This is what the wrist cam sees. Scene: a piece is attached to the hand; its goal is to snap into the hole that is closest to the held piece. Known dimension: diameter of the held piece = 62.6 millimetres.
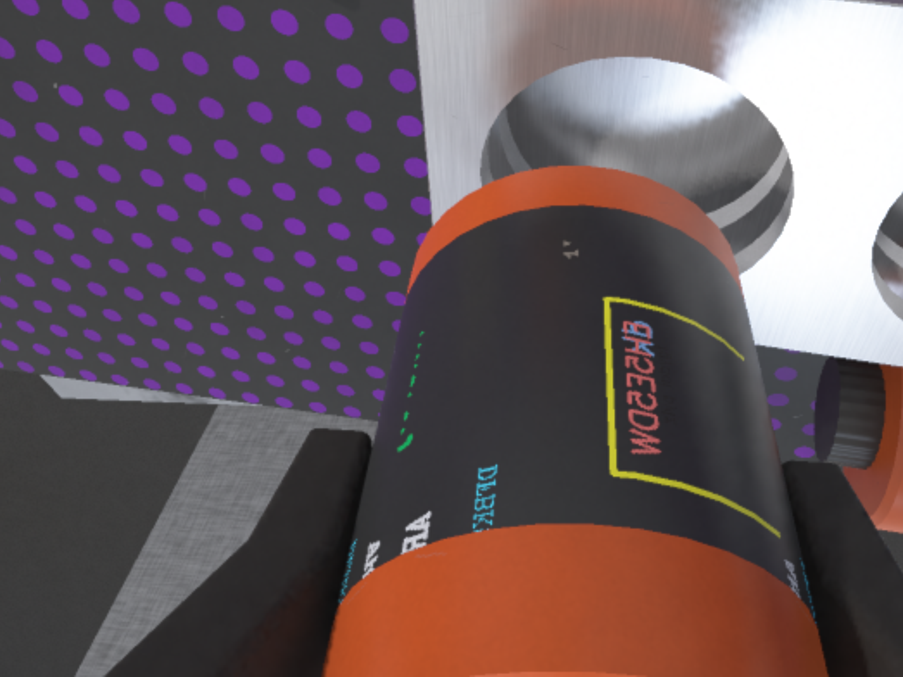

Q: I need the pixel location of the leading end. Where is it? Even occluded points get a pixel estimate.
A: (574, 294)
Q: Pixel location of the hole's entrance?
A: (632, 193)
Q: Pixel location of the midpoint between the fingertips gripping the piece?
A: (570, 501)
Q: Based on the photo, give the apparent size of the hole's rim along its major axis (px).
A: 315 px
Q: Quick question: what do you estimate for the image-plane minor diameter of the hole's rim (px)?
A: 240 px
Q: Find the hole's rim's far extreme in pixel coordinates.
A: (612, 296)
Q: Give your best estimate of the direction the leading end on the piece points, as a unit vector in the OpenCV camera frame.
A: [0.03, -0.65, 0.76]
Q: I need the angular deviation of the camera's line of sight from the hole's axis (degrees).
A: 41°
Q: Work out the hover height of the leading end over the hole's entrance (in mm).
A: 31 mm
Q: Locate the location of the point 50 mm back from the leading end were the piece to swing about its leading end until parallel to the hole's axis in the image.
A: (526, 532)
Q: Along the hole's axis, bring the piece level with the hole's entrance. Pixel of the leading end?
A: (594, 191)
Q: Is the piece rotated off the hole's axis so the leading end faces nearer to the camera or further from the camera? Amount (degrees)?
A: further, 6°
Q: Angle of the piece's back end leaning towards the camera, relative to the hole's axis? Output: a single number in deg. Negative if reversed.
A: 6
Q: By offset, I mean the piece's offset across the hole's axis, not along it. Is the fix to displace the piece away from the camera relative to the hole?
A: No
